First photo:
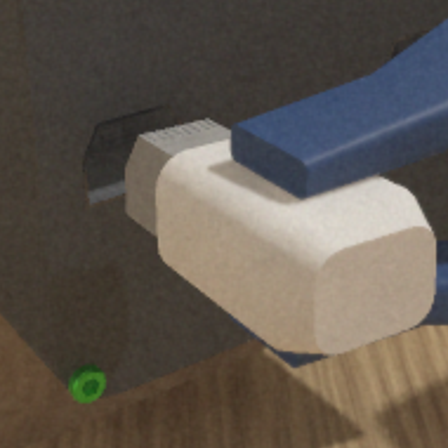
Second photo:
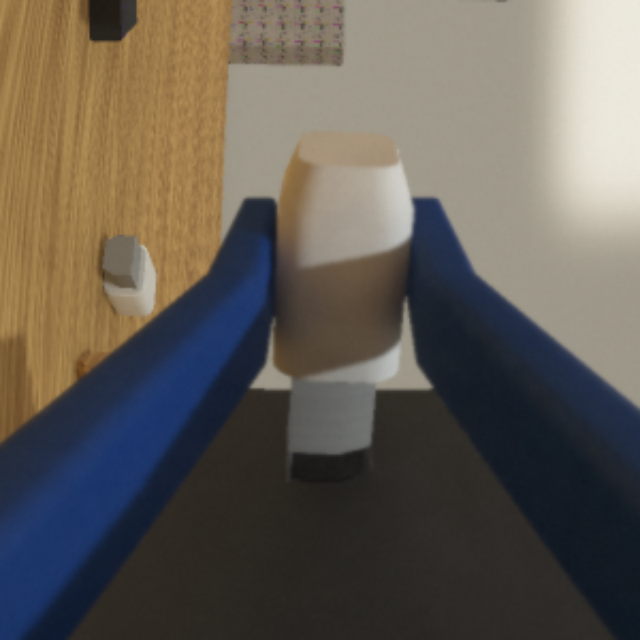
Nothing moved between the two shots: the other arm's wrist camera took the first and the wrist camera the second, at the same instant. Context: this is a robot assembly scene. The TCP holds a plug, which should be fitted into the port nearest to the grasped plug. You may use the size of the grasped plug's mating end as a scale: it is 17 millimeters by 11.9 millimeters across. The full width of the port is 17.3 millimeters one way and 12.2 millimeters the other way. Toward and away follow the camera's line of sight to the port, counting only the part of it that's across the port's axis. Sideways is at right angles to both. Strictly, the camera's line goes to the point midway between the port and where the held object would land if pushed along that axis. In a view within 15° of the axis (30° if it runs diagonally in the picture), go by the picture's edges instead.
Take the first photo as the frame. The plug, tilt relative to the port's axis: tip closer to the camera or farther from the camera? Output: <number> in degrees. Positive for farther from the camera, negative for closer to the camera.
+3
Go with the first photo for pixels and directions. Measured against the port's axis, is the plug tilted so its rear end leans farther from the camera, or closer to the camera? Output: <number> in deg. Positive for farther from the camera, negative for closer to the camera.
-3
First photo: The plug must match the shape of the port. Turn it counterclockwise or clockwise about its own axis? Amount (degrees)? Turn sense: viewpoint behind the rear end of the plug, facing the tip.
counterclockwise, 2 deg
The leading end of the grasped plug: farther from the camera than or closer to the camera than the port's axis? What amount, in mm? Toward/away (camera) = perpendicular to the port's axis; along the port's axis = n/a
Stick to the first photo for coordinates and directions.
farther, 2 mm
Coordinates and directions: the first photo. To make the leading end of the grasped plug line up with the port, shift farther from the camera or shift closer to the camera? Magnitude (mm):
closer, 2 mm
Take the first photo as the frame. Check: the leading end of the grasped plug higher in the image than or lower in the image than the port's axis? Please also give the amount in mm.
higher, 2 mm
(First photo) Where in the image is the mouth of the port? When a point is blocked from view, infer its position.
(135, 153)
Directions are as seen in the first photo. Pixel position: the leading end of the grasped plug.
(174, 163)
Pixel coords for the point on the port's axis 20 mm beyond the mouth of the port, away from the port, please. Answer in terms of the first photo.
(211, 203)
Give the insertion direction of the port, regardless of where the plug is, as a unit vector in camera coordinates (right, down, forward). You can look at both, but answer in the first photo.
[-0.46, -0.26, 0.85]
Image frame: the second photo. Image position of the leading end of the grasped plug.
(330, 423)
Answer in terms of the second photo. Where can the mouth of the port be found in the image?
(329, 446)
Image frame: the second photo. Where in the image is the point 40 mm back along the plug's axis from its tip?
(346, 176)
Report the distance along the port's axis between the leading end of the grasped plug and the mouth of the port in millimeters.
7 mm
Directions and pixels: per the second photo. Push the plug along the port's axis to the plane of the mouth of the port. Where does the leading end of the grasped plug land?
(329, 456)
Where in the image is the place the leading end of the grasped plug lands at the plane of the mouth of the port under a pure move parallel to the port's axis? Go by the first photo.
(150, 149)
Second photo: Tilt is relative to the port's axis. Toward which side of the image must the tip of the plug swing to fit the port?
Right
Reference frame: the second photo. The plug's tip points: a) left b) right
a
